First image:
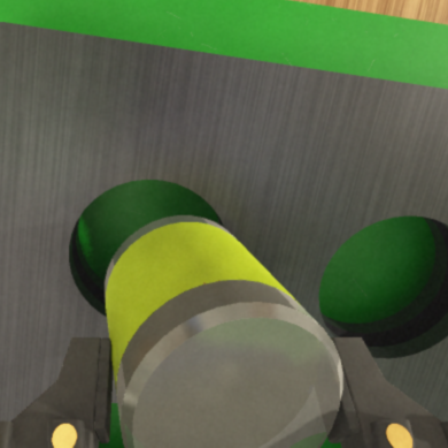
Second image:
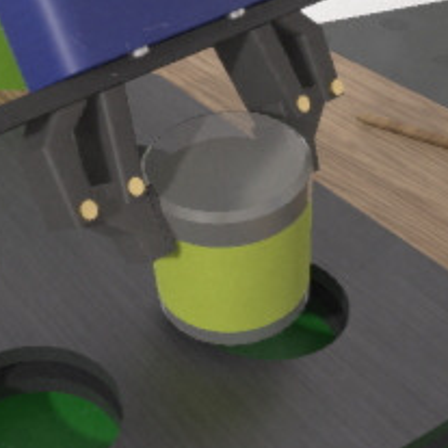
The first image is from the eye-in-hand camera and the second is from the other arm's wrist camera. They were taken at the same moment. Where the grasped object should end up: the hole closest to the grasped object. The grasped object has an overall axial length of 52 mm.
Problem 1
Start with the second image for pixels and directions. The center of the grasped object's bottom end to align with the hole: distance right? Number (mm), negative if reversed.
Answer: +10

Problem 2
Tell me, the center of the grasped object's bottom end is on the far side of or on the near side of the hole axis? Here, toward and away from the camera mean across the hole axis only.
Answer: near side

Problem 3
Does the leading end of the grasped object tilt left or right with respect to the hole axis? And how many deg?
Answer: right, 6°

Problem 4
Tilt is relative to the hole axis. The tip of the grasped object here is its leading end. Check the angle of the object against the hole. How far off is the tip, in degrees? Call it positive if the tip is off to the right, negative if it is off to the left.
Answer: +6°

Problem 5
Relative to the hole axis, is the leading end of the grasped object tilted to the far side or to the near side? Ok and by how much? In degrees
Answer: far side, 7°
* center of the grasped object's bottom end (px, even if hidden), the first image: (176, 282)
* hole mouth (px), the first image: (149, 257)
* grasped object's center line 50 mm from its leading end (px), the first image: (235, 405)
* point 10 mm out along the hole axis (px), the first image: (149, 272)
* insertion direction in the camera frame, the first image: [0.00, -0.24, 0.97]
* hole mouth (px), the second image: (265, 301)
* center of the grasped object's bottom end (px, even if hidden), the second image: (233, 291)
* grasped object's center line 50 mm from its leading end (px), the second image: (224, 165)
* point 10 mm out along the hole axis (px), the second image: (268, 277)
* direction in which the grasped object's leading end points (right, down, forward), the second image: [0.14, 0.64, 0.75]
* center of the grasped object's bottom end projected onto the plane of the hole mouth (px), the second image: (232, 304)
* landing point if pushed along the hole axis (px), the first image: (175, 274)

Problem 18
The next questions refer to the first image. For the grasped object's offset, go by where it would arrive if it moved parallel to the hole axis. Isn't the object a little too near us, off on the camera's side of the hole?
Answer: No

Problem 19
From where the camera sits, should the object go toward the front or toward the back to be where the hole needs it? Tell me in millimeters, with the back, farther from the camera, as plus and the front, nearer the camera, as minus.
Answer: -7 mm
